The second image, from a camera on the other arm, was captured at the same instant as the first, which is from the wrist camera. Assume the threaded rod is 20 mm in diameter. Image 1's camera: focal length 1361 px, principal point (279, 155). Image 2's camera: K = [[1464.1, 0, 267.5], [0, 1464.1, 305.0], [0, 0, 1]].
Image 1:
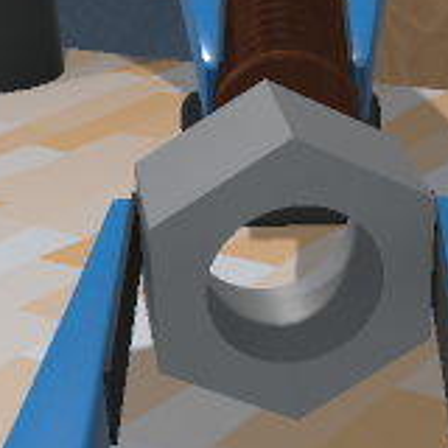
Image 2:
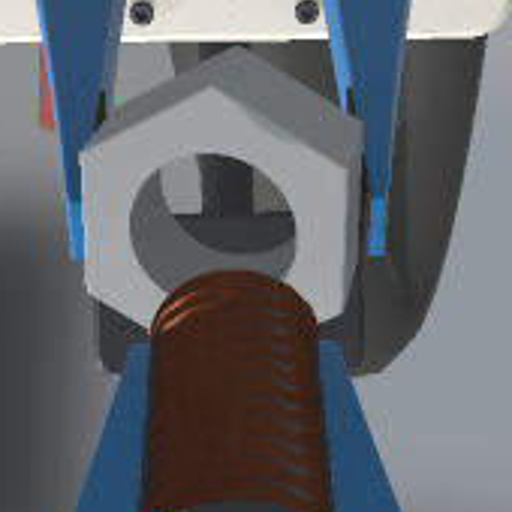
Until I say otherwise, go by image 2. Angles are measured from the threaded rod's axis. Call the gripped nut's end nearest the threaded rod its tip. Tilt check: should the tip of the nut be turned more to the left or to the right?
right

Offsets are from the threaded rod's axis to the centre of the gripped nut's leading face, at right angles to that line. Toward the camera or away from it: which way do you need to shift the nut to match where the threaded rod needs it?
Away

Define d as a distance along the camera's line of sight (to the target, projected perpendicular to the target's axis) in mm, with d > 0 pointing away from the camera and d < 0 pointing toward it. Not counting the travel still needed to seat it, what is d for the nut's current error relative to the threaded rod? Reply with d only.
-5.5

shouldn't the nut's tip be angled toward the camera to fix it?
no

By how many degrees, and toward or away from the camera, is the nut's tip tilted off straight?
6 degrees, toward the camera.

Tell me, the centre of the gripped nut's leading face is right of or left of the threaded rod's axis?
left

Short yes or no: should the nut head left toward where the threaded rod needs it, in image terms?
No

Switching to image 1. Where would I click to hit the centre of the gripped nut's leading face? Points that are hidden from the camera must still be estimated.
(268, 216)

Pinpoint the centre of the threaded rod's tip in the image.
(286, 119)

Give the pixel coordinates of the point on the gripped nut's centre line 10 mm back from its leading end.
(283, 256)

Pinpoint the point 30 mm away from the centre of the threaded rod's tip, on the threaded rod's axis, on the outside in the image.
(289, 255)

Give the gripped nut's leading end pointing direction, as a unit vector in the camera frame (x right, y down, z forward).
[-0.19, -0.42, 0.89]

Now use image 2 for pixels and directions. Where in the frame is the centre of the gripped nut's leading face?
(212, 234)

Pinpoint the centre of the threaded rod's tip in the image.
(234, 338)

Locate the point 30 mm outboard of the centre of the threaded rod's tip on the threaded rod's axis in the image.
(232, 211)

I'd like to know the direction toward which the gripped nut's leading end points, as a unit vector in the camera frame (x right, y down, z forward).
[-0.16, 0.43, -0.89]

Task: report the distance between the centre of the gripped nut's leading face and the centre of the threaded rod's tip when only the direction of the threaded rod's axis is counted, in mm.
14.3 mm

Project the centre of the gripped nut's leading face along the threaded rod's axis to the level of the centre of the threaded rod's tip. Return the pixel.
(211, 297)

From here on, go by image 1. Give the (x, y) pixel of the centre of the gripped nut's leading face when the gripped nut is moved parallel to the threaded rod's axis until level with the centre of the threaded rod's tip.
(268, 155)
